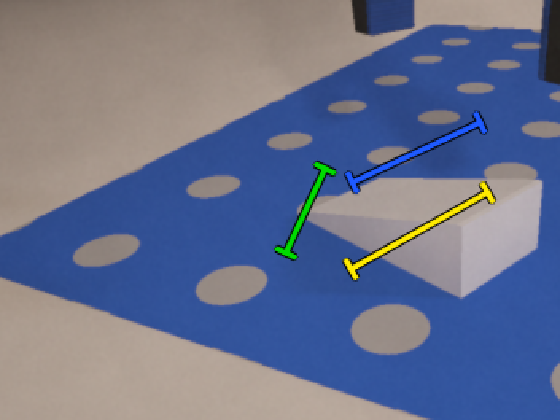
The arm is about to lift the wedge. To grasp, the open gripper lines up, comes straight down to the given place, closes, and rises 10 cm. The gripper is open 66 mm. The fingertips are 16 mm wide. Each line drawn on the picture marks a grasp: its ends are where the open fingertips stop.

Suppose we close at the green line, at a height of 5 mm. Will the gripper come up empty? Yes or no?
Yes
